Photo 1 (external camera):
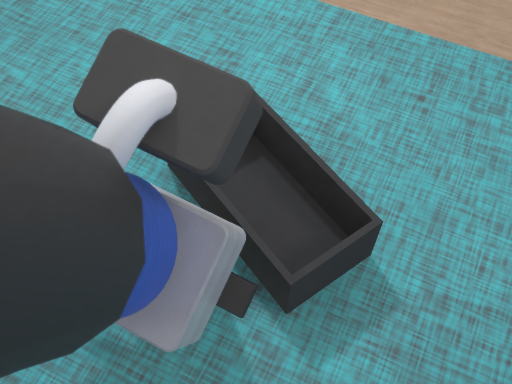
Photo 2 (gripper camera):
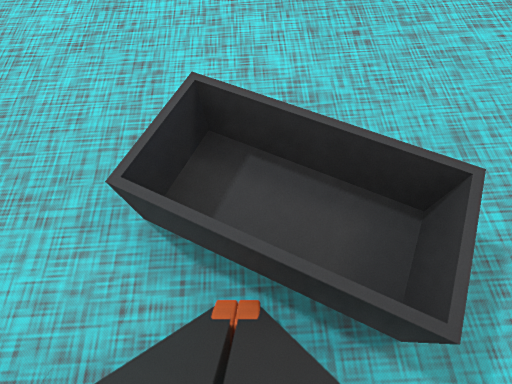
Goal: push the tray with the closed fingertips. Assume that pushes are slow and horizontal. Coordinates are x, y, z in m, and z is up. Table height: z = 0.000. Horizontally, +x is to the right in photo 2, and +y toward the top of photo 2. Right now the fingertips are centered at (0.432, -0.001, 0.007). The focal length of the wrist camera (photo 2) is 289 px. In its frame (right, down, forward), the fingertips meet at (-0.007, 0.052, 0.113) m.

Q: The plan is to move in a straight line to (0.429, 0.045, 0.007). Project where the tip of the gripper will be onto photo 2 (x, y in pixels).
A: (234, 214)

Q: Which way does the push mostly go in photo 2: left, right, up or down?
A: up

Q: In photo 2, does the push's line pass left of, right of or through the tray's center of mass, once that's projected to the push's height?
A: Left of it

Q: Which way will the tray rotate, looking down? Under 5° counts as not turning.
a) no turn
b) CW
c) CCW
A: b
